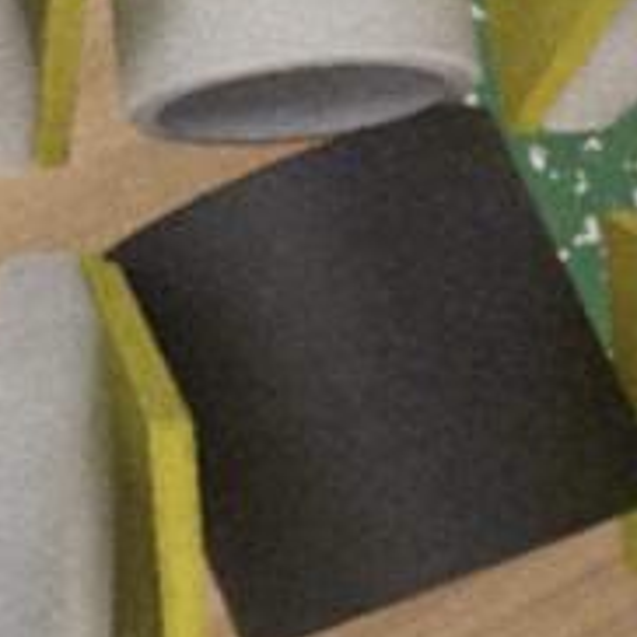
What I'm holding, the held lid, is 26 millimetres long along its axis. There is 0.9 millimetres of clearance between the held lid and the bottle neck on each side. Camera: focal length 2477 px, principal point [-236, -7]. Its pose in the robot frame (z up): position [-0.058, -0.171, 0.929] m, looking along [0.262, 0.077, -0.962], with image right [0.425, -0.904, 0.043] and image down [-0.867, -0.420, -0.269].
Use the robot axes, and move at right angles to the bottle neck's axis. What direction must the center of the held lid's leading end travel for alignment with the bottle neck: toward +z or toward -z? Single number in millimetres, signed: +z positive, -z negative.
+4.9
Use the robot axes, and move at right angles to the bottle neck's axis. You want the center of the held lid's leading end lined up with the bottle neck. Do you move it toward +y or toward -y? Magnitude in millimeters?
-y, 0.2 mm
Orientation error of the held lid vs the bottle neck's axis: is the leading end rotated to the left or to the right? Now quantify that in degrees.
Left, 16°
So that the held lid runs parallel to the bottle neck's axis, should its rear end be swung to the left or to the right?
Left
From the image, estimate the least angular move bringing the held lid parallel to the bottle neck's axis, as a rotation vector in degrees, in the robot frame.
[0, -2, -17]
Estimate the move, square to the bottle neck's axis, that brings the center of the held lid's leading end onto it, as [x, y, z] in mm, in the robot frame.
[0.3, -0.2, 4.9]
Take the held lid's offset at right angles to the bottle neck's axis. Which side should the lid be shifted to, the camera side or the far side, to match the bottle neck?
The camera side, 4.7 mm.
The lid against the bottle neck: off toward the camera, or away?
away
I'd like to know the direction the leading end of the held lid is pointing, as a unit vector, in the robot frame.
[0.70, 0.71, -0.06]
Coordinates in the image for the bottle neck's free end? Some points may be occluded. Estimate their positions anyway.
[300, 103]
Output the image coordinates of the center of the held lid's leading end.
[286, 193]
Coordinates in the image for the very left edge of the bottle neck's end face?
[130, 123]
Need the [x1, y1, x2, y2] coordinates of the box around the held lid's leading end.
[86, 101, 489, 279]
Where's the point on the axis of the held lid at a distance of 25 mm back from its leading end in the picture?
[452, 566]
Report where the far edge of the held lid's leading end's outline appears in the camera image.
[288, 225]
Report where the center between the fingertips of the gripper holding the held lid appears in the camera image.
[366, 405]
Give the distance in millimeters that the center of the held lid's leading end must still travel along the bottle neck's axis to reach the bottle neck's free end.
4.7 mm
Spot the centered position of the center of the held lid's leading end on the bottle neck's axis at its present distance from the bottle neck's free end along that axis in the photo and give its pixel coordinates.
[310, 175]
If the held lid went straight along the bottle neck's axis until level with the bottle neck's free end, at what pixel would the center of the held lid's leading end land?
[277, 123]
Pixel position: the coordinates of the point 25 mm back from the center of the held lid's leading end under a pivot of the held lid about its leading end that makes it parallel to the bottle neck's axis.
[337, 591]
